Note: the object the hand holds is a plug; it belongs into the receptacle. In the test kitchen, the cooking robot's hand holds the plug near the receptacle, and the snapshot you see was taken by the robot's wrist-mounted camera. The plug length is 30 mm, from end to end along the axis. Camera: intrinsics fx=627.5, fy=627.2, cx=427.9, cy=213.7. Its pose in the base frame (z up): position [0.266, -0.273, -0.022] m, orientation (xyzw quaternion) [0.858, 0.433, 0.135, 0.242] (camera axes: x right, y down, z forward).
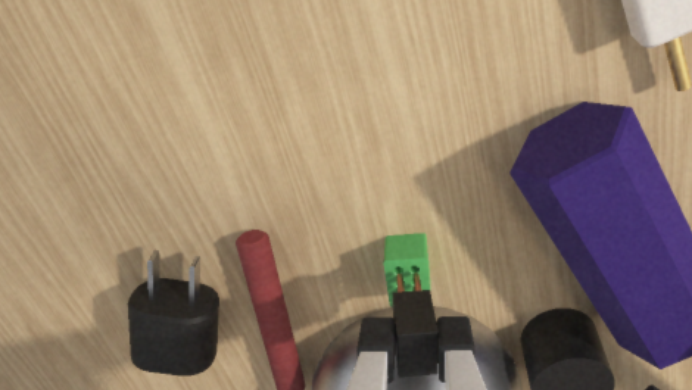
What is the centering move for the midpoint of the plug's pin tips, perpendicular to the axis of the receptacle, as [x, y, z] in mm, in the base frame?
[-0.1, 0.1, 0.0]
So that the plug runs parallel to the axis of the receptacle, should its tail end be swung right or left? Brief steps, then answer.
Tip at (407, 288)
20 mm back along its center line: (414, 331)
If it were straight, that would be at (407, 332)
The difference has a component of 6.8 px right
At about 3.47 px/mm, that's 6.8 / 3.47 = 2.0 mm
Its tail end leans asin(2.0 / 20) = 6° that way, so its tip points left
Final answer: Left
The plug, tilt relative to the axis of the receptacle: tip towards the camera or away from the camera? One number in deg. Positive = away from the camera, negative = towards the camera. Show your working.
If it were straight, the plug would be seen about 39° from end-on
It's seen about 39° from end-on
Its tail end leans 39 - 39 = 0°
Final answer: 0
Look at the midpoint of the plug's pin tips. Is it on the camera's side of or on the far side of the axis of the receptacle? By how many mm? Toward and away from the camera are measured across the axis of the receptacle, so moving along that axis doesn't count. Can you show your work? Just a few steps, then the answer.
Tip at (407, 288), receptacle at (407, 283)
Gap along the axis ≈ 2.5 mm
Pushed straight in, it lands at (407, 283)
Its miss has a component of 0.3 px away from the camera
Scale that way ≈ 2.47 px/mm
Offset = 0.3 / 2.47 = 0.1 mm
Final answer: Far side, 0.1 mm
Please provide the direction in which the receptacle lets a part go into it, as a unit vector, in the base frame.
[0.00, 0.00, -1.00]
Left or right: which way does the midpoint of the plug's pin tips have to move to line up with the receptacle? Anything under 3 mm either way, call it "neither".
neither
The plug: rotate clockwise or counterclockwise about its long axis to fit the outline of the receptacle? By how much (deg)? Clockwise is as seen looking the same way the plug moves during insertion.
Counterclockwise, 5°
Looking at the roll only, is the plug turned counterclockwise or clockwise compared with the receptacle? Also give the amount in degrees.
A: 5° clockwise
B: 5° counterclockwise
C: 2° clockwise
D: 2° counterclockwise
A
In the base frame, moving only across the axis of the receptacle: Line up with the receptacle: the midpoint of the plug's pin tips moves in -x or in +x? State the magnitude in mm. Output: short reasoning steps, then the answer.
Move right ≈ 0.0 mm, along [0.61, 0.79, 0.00]
Move away from the camera ≈ -0.1 mm, along [0.79, -0.61, 0.00]
x: 0.0 × 0.61 + -0.1 × 0.79 = -0.1 mm
Final answer: -x, 0.1 mm
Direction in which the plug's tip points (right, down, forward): [-0.12, -0.53, 0.84]
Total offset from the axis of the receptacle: 0.1 mm
